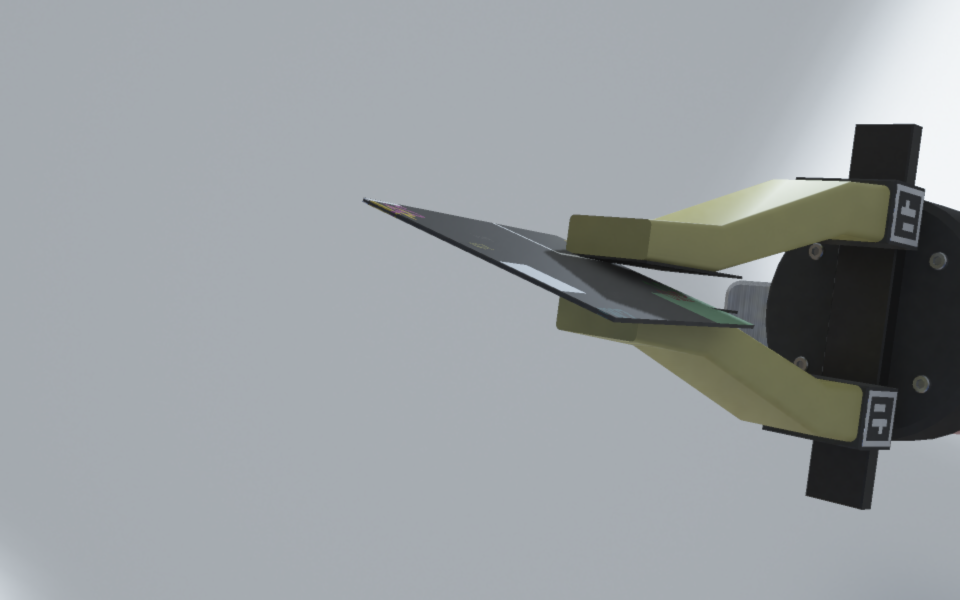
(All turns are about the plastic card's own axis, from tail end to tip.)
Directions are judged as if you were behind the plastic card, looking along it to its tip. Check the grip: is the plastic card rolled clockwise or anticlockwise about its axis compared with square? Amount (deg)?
Anticlockwise, 17 deg
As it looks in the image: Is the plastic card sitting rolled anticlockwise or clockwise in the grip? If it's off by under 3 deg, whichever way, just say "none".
Clockwise
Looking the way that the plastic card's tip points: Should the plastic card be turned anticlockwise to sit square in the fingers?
No
